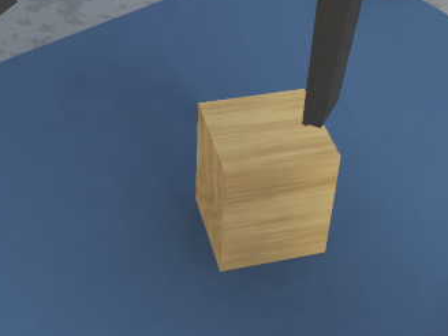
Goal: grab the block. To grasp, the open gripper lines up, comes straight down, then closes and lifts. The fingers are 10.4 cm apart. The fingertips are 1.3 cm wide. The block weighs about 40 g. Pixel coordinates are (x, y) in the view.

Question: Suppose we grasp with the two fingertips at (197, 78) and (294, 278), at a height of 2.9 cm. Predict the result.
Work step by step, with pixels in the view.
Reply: Way in: clear.
The fingers overlap it by 1.7 cm from their tips.
Width at the pads: 3.6 cm
Once gripped, the pads press on it head-on.
Weight: about 40 g
Center of mass: (262, 178), 0.8 cm horizontally from the middle of where it's gripped
The pads can hold that.
Answer: It's held firmly, and lifts cleanly.
